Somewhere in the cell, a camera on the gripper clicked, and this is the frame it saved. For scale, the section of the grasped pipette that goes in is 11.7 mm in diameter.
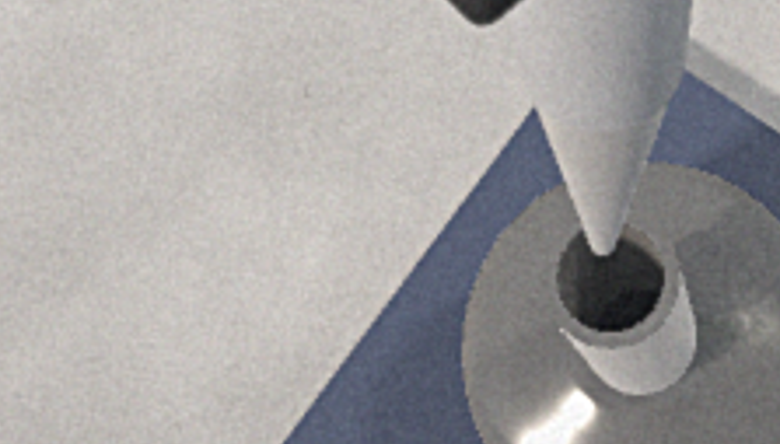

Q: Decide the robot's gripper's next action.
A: Tilt the grasped pipette's rear end 5 deg left and 6 deg down in the image, pivoting on its leading end. Shift the grasped pipette 1.7 mm left and 1.8 mm up in the image. Then push it straight in.
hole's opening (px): [610, 276]
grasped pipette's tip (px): [602, 244]
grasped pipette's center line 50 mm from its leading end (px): [601, 43]
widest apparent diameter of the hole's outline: 111 px
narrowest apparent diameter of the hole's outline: 107 px

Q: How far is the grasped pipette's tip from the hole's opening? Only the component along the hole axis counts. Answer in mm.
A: Hard to tell when looking along the axis: probably 22 to 42 mm. A side view would settle it.
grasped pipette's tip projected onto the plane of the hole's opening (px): [625, 292]
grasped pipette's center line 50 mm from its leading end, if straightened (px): [539, 110]
